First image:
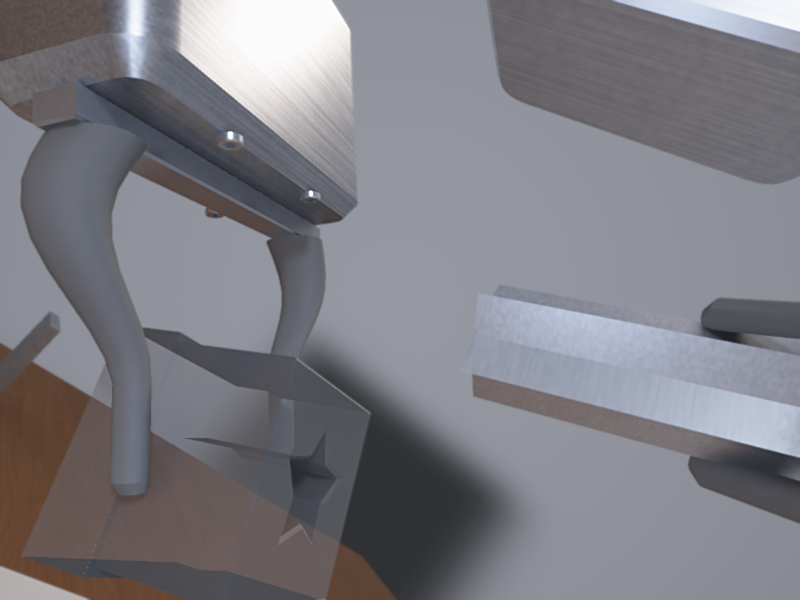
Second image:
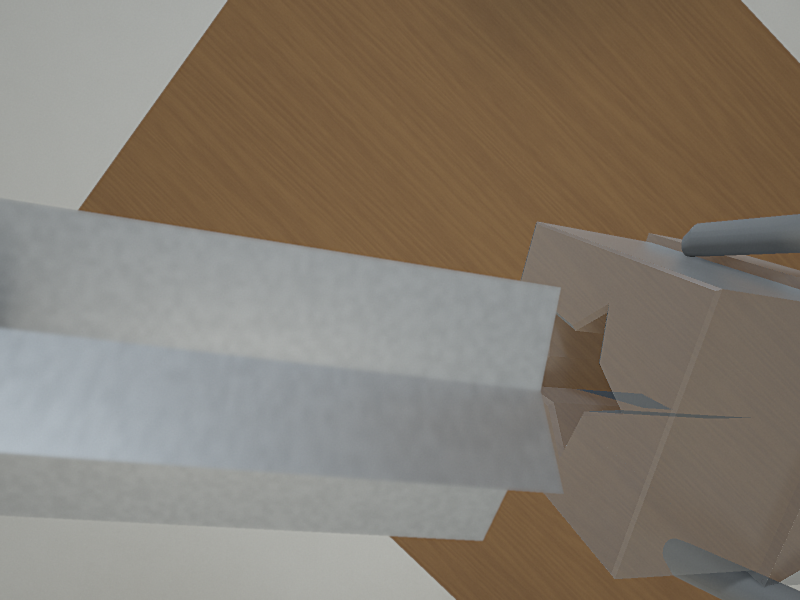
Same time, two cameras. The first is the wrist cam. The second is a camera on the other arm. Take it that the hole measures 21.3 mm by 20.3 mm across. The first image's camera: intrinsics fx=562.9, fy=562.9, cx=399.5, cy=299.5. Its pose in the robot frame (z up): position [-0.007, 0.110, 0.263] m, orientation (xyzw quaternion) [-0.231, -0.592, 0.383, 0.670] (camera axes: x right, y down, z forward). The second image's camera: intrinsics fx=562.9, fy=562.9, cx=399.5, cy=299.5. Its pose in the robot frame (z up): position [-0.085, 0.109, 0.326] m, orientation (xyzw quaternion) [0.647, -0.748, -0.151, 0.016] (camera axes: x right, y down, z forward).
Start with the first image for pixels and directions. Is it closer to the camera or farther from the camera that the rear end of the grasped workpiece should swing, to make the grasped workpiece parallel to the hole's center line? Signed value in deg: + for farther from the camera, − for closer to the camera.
1
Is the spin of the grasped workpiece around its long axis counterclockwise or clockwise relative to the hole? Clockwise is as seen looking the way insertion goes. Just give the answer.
Clockwise
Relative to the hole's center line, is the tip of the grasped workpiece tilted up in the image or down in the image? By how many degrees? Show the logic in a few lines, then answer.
Tip at (482, 337)
30 mm back along its center line: (669, 380)
If it were straight, that would be at (672, 357)
The difference has a component of 23.7 px down in the image
At about 6.45 px/mm, that's 23.7 / 6.45 = 3.7 mm
Its rear end leans asin(3.7 / 30) = 7° that way, so its tip points up in the image
Answer: Up, 7°
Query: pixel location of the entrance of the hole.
(312, 489)
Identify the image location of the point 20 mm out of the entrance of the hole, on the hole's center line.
(413, 512)
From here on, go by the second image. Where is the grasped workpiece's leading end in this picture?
(503, 400)
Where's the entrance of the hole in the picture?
(567, 372)
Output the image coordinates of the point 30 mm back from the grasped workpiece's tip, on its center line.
(76, 353)
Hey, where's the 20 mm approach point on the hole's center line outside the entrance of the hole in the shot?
(442, 361)
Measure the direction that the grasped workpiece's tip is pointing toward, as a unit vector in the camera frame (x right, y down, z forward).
[0.97, 0.14, 0.21]
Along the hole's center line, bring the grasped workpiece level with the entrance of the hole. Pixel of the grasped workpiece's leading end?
(773, 416)
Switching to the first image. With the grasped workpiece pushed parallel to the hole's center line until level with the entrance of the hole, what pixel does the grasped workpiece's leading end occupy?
(334, 322)
